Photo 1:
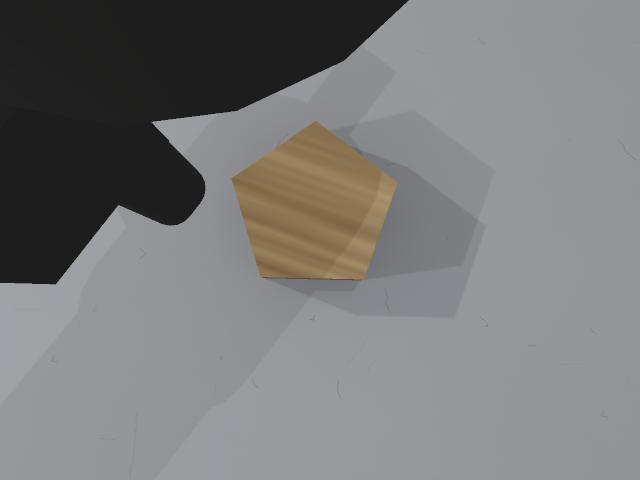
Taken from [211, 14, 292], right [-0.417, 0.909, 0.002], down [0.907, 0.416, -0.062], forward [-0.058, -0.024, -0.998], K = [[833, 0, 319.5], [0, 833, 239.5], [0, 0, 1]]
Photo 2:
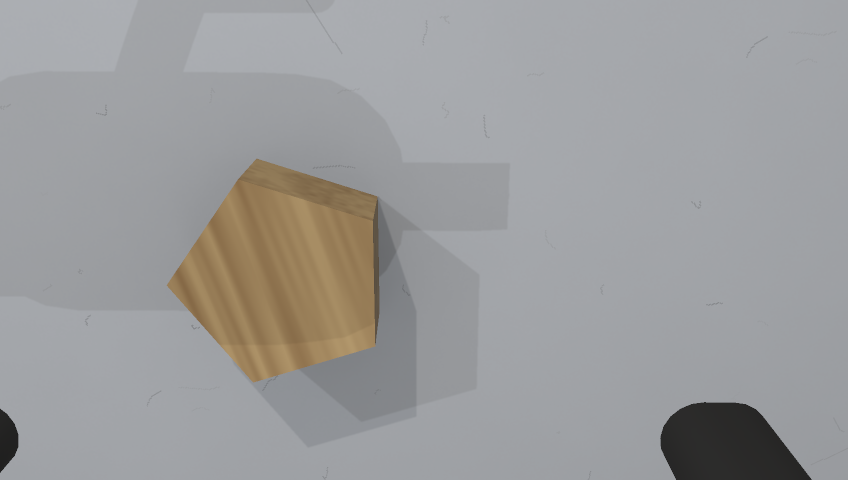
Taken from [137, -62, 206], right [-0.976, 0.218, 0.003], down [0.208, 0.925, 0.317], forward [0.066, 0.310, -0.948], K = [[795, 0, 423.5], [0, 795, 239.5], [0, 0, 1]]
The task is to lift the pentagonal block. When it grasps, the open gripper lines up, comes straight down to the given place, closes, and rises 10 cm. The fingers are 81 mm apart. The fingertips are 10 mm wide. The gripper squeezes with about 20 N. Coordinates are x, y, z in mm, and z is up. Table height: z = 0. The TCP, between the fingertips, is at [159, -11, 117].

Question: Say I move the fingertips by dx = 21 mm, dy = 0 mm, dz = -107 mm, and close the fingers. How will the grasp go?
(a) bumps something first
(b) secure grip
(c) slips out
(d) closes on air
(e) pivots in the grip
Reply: b
